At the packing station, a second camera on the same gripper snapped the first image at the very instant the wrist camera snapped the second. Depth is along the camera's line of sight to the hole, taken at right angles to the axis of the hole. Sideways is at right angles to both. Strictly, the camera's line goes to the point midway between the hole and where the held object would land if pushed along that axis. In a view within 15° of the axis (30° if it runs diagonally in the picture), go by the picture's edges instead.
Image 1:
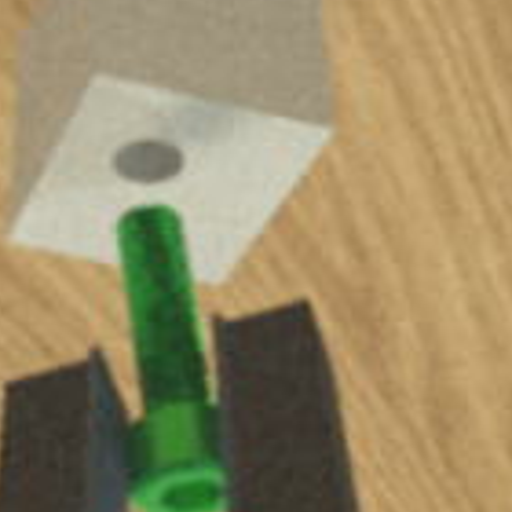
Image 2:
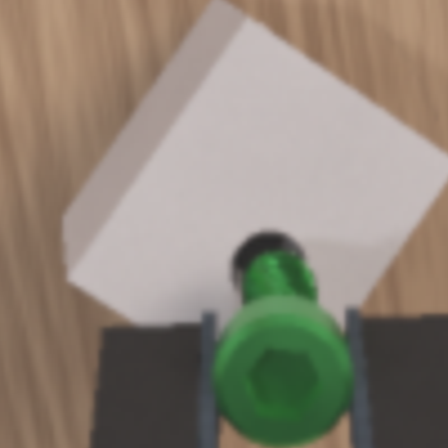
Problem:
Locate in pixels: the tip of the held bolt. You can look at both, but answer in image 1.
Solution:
(148, 222)
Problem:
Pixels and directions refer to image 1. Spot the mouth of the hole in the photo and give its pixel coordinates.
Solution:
(148, 162)
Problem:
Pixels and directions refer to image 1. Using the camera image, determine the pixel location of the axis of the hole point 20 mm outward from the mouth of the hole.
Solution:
(148, 306)
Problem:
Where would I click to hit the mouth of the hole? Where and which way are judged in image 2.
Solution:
(268, 269)
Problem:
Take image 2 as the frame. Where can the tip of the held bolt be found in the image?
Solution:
(279, 286)
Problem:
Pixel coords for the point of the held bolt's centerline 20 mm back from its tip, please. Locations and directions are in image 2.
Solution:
(281, 337)
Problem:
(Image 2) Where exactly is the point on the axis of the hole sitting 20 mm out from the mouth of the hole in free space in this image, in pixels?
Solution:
(295, 314)
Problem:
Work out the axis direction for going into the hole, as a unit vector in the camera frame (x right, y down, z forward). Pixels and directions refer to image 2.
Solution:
[-0.13, -0.13, 0.98]
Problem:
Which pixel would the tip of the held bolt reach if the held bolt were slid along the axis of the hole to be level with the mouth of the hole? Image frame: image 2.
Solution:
(268, 268)
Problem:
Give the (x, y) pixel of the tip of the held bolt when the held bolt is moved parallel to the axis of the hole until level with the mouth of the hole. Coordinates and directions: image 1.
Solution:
(148, 163)
